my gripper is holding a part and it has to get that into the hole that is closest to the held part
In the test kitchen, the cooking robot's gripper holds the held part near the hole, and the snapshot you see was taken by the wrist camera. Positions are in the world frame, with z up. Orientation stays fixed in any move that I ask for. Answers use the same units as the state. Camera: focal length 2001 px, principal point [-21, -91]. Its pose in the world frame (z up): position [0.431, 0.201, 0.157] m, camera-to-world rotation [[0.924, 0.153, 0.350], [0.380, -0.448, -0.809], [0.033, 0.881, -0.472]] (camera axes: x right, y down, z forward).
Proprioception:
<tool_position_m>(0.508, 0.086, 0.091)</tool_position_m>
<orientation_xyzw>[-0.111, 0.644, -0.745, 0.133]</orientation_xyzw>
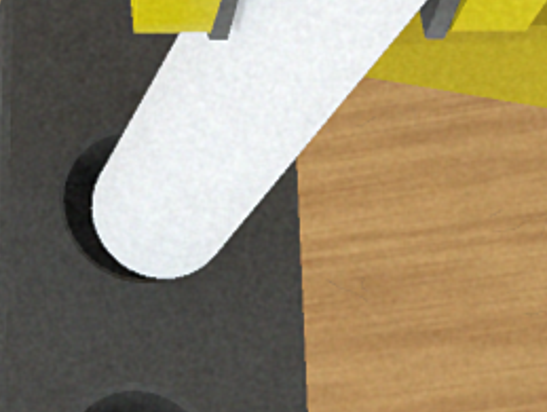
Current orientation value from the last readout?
[-0.111, 0.644, -0.745, 0.133]

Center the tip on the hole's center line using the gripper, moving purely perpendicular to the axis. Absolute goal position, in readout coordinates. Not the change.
(0.507, 0.086, 0.088)
